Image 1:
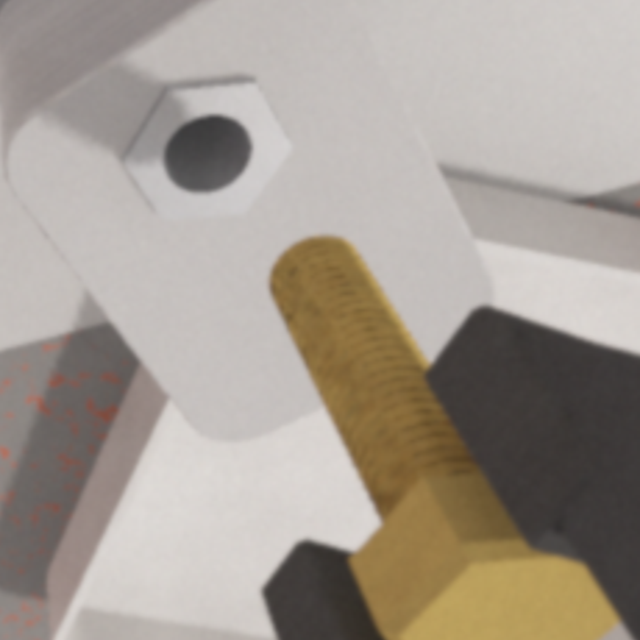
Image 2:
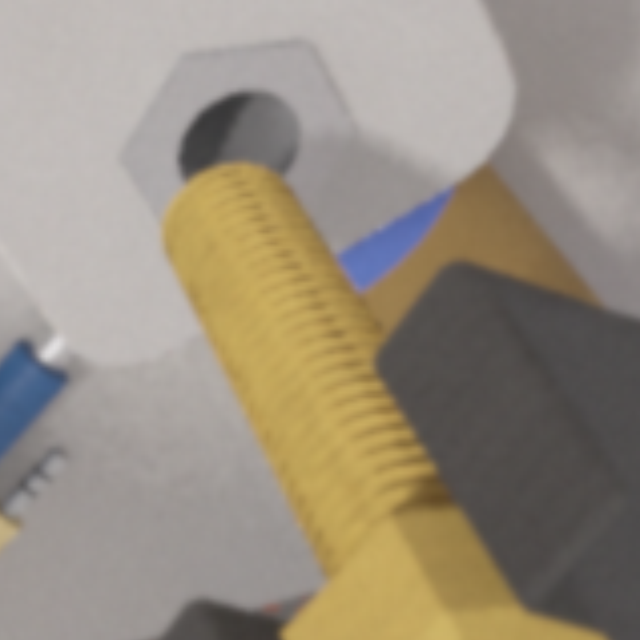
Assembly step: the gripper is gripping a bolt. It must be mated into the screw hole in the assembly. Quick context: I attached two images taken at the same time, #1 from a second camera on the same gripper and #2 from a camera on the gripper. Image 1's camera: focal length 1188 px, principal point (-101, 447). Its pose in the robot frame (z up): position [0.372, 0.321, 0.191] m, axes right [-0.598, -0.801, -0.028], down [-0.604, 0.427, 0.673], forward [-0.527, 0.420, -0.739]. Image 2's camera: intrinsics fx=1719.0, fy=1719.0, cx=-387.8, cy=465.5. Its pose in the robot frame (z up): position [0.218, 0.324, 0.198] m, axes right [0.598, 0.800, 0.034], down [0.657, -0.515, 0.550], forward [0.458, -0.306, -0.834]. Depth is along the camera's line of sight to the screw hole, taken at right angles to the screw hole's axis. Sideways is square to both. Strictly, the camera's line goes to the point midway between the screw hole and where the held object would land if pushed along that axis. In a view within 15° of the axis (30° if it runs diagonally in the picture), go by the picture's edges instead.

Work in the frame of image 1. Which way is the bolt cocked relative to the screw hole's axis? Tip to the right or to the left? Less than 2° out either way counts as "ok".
Left
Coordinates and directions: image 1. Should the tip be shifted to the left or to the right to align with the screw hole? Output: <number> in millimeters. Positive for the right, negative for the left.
-6.1
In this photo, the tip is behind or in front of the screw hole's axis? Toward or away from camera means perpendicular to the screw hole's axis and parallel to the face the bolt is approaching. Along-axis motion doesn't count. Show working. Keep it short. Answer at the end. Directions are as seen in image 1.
Image 1: tip at (313, 274), screw hole at (207, 154)
Image 2: tip at (226, 220), screw hole at (239, 148)
Let g be the gap along the axis, d the offset away from image 1's camera, and s the offset to the right in image 1
s ≈ 6.1 mm
In image 1 it looks 15.6 mm out along the axis: 0.51 g + 0.86 d - 0.03 s = 15.6
In image 2 it looks 3.5 mm out along the axis: 0.52 g - 0.82 d - 0.25 s = 3.5
Solving: g = 19.9 mm, d = 6.5 mm
Answer: Behind
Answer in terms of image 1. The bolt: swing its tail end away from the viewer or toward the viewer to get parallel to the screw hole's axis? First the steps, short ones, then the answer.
If it were straight, the bolt would be seen about 38° from end-on
It's seen about 35° from end-on
Its tail end leans 38 - 35 = 3° toward the viewer, so its tip points away from the viewer
Answer: Away
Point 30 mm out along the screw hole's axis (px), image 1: (257, 305)
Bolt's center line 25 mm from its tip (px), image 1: (391, 414)
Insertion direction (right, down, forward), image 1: [0.03, -0.67, 0.74]
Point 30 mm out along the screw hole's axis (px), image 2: (385, 319)
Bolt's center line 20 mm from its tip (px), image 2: (315, 377)
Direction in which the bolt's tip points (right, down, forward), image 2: [0.00, -0.61, 0.79]
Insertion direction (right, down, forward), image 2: [-0.03, -0.55, 0.83]
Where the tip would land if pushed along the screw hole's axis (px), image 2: (145, 116)
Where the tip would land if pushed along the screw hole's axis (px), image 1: (274, 178)
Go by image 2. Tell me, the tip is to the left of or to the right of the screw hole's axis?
Left
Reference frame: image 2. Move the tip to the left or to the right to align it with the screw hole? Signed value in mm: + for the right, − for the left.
8.4
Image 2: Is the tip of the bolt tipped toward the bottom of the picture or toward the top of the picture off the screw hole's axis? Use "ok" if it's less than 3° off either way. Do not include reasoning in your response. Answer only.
Up
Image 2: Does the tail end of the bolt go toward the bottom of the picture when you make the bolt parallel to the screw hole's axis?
No
